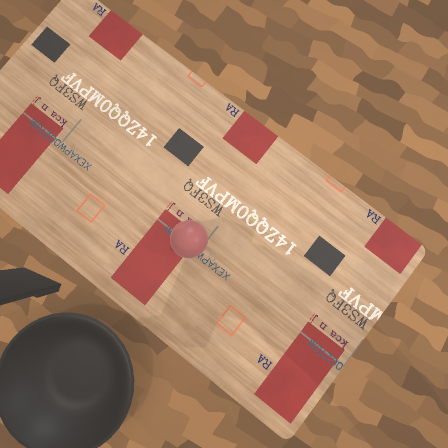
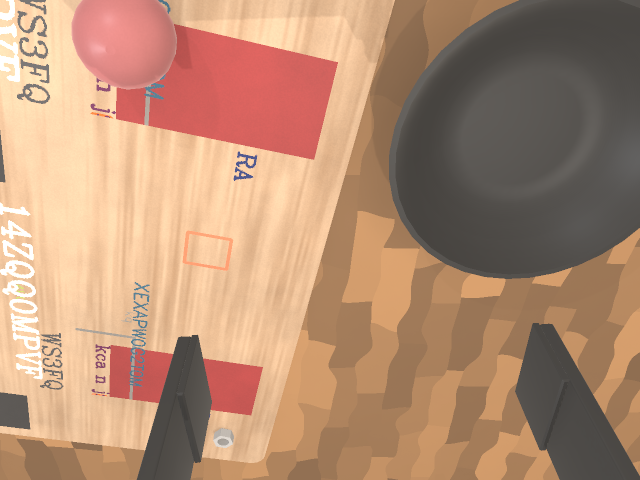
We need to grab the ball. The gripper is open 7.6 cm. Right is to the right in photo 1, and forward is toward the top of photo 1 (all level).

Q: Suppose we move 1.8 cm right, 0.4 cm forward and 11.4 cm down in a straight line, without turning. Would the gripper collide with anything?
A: No
